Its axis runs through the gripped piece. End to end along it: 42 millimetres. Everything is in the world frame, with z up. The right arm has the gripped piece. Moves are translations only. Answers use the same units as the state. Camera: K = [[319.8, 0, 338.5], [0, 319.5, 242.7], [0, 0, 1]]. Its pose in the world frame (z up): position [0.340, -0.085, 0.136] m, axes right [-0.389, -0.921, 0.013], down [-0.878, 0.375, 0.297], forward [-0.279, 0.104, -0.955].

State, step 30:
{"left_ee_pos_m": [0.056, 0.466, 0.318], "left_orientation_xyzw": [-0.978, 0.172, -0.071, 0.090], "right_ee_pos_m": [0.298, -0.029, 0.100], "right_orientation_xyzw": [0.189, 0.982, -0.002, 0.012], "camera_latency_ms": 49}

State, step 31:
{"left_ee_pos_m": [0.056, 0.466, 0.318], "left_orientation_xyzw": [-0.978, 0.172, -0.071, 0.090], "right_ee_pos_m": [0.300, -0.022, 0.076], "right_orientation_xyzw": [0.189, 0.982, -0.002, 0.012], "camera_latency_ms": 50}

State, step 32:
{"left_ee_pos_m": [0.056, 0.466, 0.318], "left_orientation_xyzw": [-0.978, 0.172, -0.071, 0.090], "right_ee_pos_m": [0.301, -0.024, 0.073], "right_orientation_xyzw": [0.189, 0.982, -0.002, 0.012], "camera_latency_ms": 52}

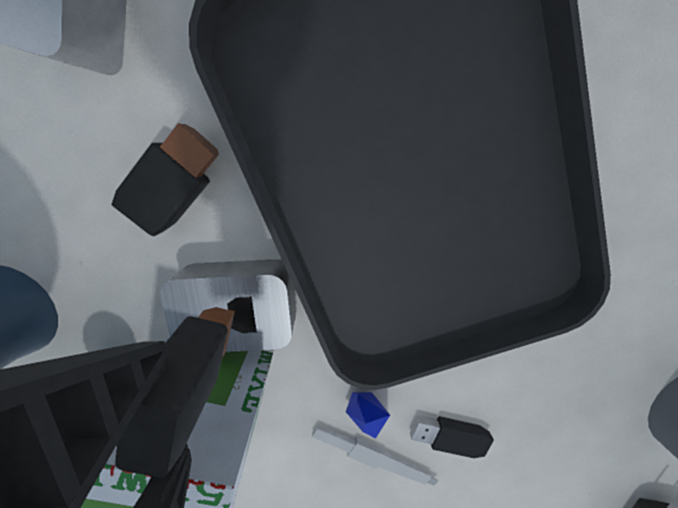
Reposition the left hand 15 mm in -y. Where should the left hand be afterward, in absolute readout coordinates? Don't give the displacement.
[0.056, 0.451, 0.318]
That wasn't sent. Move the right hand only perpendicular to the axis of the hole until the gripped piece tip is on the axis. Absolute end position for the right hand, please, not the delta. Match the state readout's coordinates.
[0.293, -0.022, 0.073]
